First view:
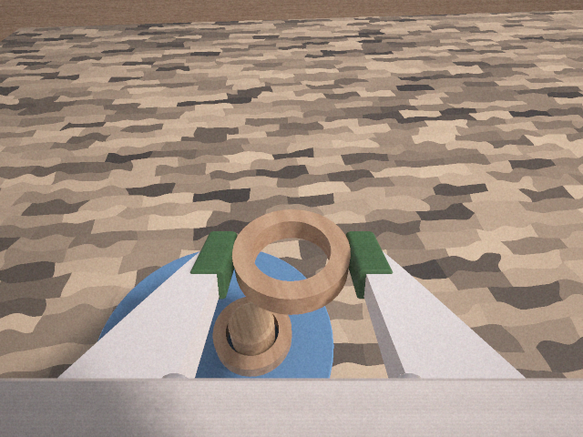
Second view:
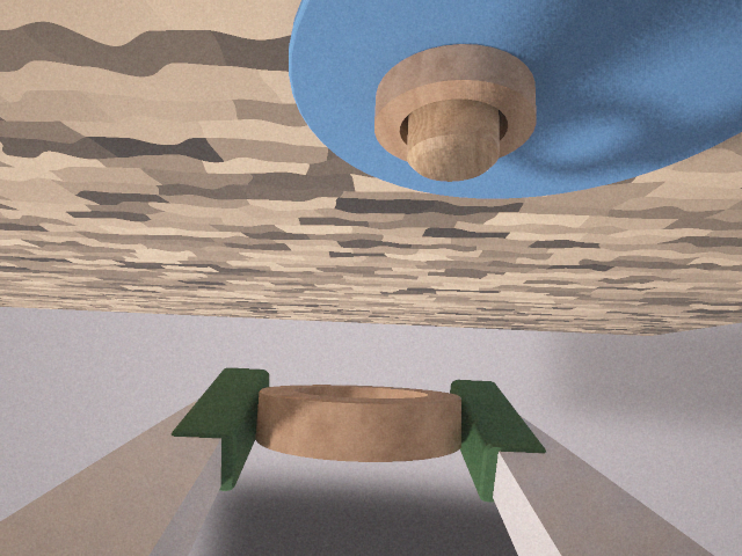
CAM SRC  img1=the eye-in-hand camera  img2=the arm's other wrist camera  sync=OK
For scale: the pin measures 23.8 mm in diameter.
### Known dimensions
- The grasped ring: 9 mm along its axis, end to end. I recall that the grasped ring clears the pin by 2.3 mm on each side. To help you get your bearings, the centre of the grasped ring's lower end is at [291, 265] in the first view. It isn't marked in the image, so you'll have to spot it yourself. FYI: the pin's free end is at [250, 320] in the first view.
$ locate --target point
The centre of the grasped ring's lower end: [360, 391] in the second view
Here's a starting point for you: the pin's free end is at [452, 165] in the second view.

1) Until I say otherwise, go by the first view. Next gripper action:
Move the grasped ring 19.8 mm left and 11.2 mm away from the camera. Then guide it straight on.
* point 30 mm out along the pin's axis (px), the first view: [245, 288]
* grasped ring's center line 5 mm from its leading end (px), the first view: [291, 256]
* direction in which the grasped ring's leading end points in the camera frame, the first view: [0.02, 0.73, 0.69]
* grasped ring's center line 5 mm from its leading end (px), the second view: [359, 416]
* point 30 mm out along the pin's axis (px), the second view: [450, 276]
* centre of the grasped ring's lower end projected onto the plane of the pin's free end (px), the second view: [374, 142]
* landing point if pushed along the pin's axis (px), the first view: [291, 336]
